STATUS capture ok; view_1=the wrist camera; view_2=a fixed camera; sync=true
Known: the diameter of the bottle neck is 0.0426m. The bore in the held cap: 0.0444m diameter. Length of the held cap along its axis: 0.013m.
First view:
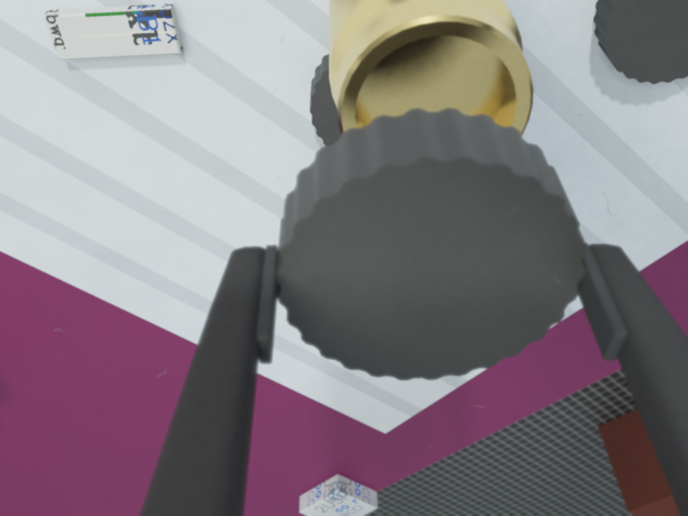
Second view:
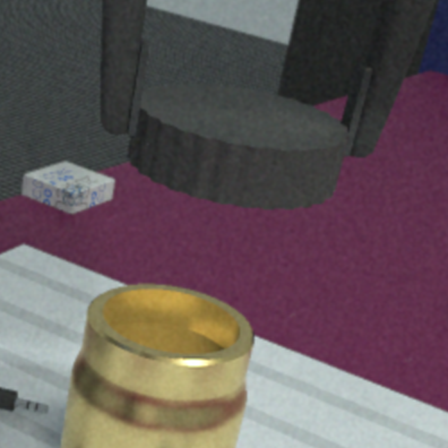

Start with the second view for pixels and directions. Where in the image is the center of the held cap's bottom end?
[230, 169]

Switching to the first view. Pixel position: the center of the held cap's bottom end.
[420, 233]

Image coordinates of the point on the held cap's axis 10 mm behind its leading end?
[427, 273]

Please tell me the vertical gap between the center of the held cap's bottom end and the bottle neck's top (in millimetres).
39.6

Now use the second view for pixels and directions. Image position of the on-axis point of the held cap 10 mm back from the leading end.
[239, 127]

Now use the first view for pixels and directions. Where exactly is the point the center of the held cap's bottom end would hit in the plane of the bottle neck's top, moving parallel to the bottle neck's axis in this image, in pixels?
[401, 116]

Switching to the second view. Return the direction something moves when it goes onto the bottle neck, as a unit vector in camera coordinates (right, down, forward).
[-0.12, 0.85, 0.51]

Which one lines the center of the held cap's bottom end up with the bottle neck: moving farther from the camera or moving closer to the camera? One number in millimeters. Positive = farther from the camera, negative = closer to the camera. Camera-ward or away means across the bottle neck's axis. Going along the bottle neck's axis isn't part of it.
-2.6

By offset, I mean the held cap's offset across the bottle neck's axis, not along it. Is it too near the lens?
No

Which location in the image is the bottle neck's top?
[171, 319]

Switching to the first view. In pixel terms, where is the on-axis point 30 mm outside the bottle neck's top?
[455, 196]

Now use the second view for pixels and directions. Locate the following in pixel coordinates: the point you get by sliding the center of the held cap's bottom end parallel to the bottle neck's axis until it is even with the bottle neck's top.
[198, 320]

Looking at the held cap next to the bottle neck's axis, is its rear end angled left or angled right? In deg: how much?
0°

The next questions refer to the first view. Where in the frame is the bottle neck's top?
[435, 113]

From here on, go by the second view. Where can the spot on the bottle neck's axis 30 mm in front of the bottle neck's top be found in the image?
[193, 206]

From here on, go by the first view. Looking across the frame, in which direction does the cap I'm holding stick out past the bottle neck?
To the left.

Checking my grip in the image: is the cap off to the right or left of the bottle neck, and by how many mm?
Left, 7.1 mm
